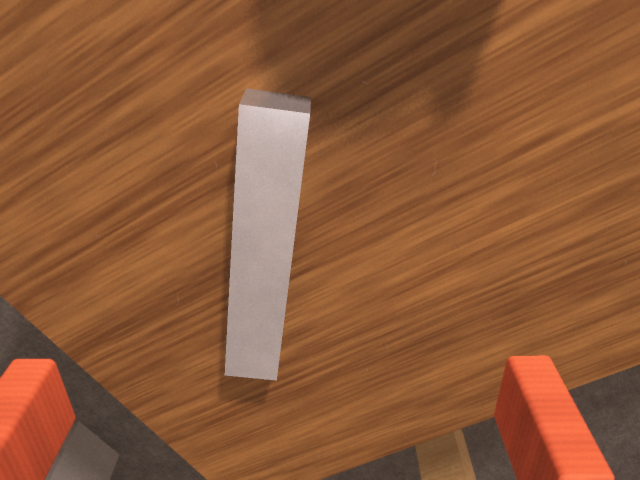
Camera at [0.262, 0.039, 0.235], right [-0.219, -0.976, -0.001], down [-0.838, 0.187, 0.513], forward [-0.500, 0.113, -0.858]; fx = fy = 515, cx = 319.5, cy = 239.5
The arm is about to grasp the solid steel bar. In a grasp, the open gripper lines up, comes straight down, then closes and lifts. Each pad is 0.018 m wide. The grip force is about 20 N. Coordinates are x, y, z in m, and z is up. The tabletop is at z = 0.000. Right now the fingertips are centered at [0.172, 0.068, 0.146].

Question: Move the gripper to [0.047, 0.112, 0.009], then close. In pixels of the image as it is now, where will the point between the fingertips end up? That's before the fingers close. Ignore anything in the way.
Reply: [279, 370]

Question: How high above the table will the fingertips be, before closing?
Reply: 0.009 m

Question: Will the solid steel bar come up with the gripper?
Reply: No.
